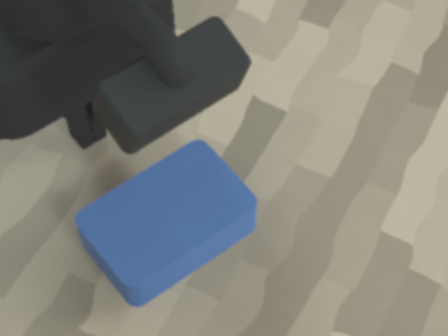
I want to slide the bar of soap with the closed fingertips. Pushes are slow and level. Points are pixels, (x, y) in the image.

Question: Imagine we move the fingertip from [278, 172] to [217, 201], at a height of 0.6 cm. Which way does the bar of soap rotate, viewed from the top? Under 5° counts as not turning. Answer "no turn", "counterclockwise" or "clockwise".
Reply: no turn
